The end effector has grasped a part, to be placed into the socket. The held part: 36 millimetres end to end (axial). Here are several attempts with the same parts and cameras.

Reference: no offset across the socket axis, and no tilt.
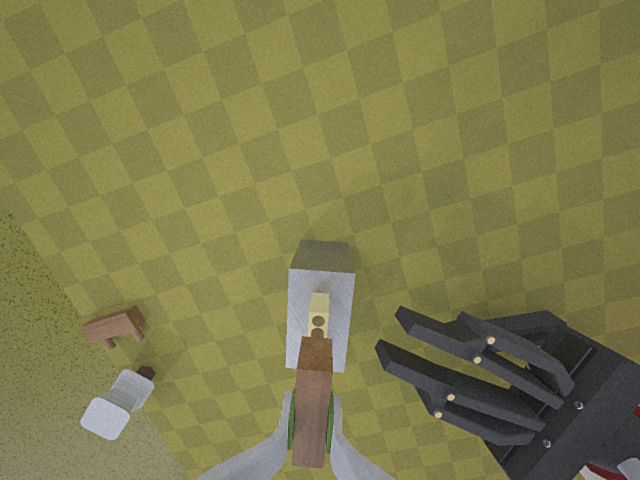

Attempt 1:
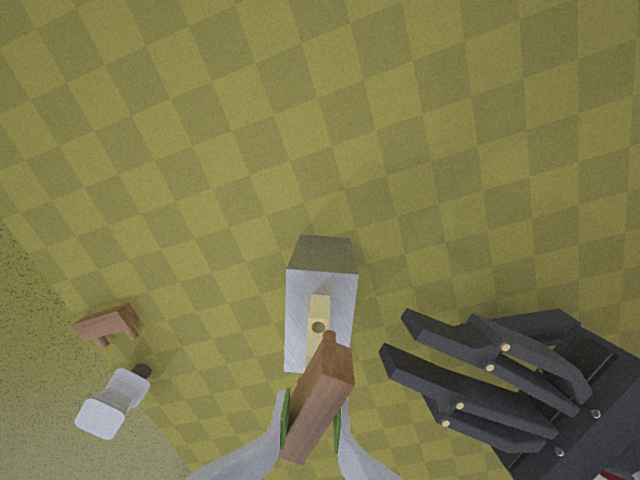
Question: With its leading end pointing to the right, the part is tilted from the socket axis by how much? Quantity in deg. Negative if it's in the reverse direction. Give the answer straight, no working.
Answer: 0
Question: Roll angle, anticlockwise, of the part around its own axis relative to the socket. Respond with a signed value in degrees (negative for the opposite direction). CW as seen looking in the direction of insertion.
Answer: -20
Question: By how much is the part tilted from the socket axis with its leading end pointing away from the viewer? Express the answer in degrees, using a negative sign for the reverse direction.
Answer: 0
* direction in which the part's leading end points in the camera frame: [0.04, -0.32, 0.95]

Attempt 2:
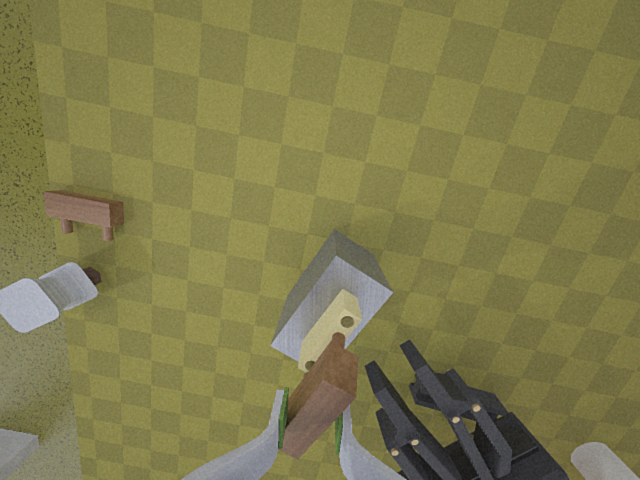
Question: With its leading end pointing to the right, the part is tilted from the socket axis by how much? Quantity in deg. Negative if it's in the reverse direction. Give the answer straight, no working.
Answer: 8
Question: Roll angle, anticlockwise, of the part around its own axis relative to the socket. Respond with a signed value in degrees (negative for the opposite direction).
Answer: 6
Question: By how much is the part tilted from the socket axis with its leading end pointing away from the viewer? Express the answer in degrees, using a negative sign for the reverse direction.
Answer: -5
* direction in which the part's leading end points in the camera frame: [0.18, -0.36, 0.91]

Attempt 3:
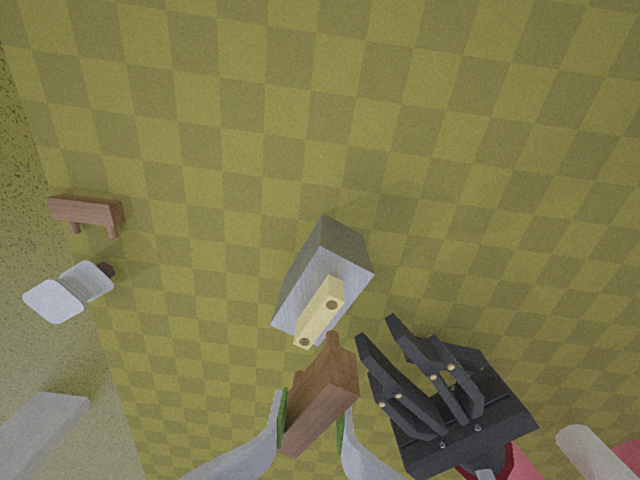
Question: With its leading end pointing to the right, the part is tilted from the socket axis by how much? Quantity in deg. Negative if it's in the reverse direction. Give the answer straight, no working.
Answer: 0
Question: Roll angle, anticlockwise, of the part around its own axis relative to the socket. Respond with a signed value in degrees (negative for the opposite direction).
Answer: 0
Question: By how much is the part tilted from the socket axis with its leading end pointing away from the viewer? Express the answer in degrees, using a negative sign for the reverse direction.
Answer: 0
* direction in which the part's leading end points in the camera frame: [0.04, -0.41, 0.91]

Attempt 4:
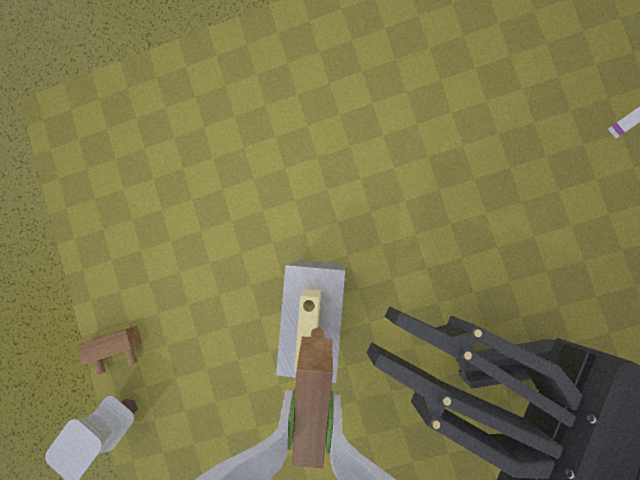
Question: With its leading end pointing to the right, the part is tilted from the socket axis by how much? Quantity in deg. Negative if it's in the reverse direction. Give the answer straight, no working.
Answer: -6
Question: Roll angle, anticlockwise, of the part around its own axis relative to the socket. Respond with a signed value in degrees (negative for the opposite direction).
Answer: 0
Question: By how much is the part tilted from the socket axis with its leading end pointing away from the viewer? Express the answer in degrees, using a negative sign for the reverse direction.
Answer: -17
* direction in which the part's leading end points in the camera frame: [0.04, -0.28, 0.96]
